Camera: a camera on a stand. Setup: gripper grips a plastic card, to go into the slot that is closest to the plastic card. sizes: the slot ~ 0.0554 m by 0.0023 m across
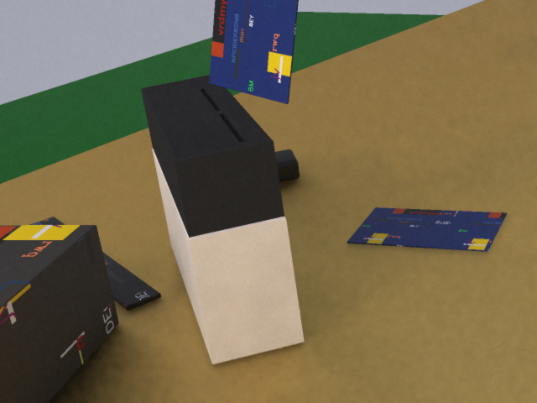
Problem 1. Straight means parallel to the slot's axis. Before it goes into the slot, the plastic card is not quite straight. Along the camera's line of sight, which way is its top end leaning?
Away from the camera

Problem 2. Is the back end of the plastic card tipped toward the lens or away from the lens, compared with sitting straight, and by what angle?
Away from the lens, 4°

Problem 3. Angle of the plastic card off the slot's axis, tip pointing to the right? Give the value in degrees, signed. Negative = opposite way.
-14

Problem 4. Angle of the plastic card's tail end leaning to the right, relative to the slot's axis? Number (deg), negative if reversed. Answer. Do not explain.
14

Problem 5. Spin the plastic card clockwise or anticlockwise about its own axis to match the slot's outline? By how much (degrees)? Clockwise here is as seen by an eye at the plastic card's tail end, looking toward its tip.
32° clockwise
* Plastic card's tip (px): (247, 93)
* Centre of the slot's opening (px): (231, 126)
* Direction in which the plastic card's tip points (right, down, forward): [-0.09, 0.95, 0.29]
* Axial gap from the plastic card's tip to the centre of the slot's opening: 15 mm
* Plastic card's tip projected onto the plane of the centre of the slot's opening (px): (251, 122)
